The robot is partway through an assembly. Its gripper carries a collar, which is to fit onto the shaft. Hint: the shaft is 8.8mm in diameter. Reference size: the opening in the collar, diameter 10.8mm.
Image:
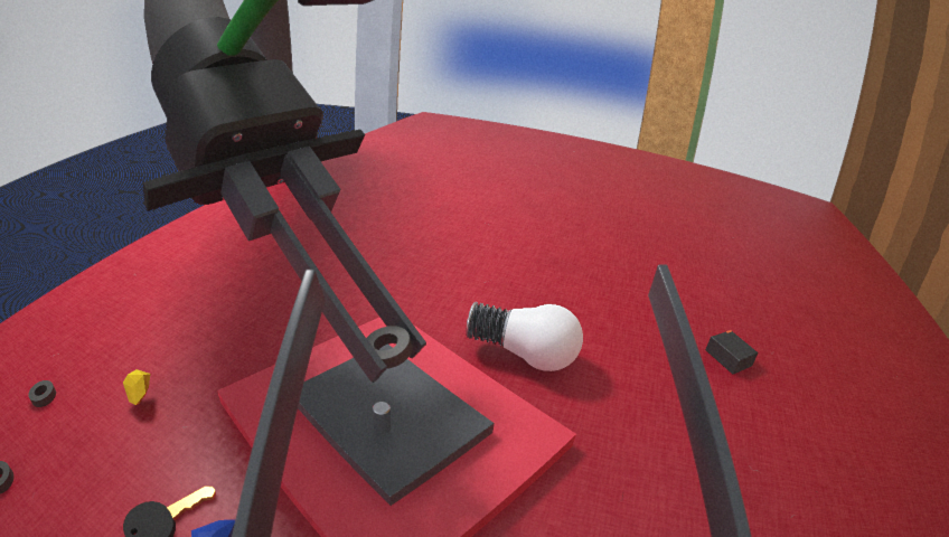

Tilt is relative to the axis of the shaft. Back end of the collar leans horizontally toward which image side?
Left

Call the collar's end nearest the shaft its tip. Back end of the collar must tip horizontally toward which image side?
Right

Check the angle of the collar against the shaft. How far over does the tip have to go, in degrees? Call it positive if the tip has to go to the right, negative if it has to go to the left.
-14°

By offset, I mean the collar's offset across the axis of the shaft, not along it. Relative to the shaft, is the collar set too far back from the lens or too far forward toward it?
Too far forward toward the lens, 5.3 mm.

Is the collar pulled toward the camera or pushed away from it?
pulled

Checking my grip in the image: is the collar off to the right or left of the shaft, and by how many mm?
Right, 4.6 mm

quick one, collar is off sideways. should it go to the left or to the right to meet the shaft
to the left

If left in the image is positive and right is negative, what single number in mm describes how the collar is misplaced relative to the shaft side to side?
-4.6 mm
